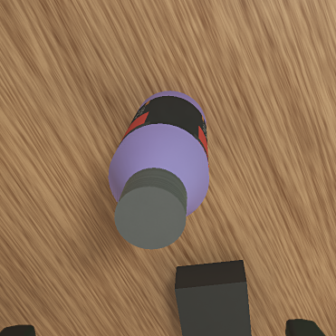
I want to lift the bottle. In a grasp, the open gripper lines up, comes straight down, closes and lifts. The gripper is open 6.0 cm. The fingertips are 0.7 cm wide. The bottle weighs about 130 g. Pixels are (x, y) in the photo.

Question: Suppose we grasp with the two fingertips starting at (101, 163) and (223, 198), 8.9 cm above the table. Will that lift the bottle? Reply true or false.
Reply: true
